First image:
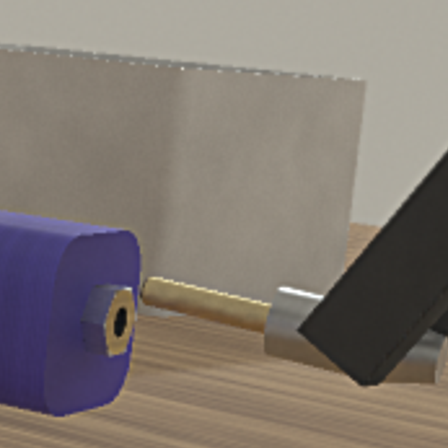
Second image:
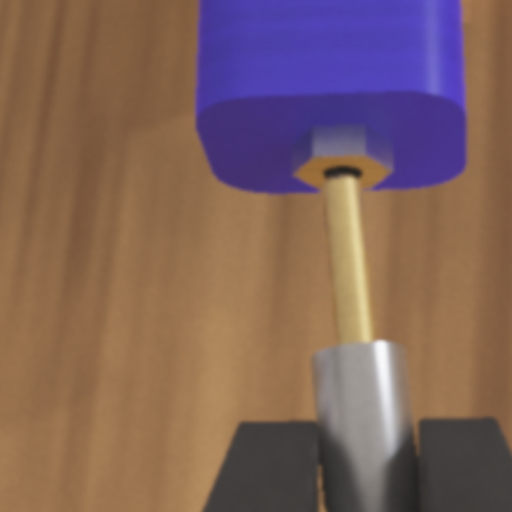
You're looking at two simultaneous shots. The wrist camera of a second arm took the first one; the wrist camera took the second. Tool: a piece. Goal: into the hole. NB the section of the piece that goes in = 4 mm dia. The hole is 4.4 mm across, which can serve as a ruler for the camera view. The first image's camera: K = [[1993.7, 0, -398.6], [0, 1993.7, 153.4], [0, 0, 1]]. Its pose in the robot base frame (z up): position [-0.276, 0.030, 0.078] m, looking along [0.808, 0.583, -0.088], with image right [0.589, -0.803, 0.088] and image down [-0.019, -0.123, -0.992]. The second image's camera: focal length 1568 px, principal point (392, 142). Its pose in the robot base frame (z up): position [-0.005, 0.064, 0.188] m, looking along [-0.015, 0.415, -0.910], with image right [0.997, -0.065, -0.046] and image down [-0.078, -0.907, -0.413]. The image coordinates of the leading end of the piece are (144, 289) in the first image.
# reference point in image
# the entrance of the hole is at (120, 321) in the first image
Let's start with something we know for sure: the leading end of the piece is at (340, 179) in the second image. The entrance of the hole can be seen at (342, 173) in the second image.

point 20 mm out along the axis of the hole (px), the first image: (262, 348)
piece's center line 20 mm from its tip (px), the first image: (290, 324)
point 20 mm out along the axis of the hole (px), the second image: (344, 357)
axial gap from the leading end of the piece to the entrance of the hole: 0.28 cm
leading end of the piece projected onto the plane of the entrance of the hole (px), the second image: (340, 153)
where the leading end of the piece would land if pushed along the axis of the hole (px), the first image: (124, 286)

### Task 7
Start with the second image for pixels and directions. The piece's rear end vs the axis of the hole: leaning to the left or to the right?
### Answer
right

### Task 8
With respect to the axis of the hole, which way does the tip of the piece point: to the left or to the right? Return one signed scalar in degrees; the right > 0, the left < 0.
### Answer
-5

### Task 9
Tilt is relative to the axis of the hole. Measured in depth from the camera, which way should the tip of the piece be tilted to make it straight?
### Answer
Away from the camera

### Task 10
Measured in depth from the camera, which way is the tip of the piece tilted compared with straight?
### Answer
Toward the camera

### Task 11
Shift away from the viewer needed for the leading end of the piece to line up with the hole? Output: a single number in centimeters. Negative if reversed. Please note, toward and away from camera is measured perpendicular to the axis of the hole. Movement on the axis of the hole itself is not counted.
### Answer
0.50

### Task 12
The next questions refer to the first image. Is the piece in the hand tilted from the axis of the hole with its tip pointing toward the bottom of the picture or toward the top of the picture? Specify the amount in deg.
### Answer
3 degrees up

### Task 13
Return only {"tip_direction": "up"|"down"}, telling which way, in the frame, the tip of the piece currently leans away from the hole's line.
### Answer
{"tip_direction": "up"}
